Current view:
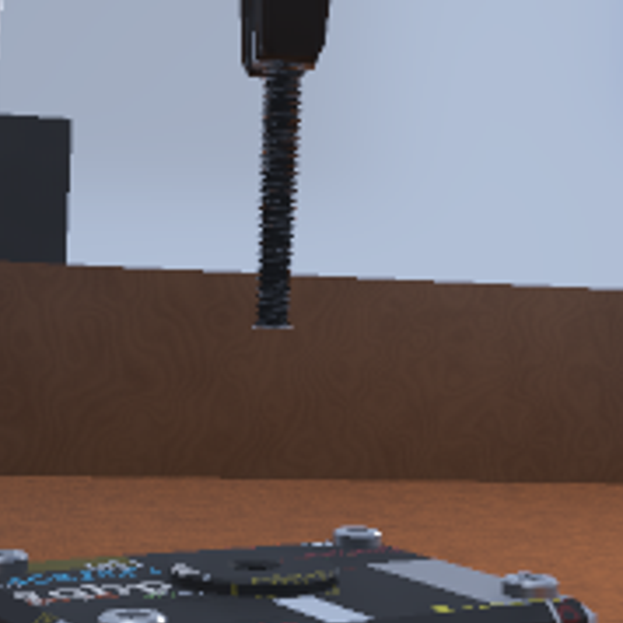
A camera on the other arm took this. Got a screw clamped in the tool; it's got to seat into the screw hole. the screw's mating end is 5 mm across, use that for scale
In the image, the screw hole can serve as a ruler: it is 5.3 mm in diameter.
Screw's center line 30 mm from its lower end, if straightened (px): (282, 81)
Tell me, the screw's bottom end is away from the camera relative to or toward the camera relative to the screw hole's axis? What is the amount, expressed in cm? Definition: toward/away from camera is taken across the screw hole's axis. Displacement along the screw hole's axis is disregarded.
Hard to tell from this view: probably between 0.3 cm away and 1.3 cm away. A closer look or another angle would help.
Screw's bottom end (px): (272, 328)
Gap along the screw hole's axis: 2.7 cm
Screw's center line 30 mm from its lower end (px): (282, 81)
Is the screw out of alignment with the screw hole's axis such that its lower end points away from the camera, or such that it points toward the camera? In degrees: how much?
0.0°
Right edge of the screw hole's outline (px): (276, 565)
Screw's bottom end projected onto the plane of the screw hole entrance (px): (262, 556)
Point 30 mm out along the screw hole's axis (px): (265, 307)
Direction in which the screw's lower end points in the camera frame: [-0.04, 1.00, -0.02]
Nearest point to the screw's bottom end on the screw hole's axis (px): (264, 329)
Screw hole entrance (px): (254, 564)
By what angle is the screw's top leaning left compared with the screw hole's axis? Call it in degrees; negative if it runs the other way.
0.0
